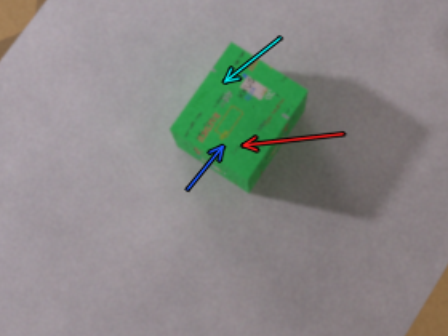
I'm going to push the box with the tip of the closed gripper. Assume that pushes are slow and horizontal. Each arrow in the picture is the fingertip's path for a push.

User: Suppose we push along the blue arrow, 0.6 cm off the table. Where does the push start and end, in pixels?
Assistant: From (187, 189) to (222, 146)

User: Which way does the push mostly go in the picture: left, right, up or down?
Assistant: up

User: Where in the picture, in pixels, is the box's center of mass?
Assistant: (240, 119)

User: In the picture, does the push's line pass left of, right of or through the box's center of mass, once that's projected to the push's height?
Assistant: Through it

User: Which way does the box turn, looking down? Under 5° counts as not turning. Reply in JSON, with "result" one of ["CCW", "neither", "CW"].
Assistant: {"result": "neither"}
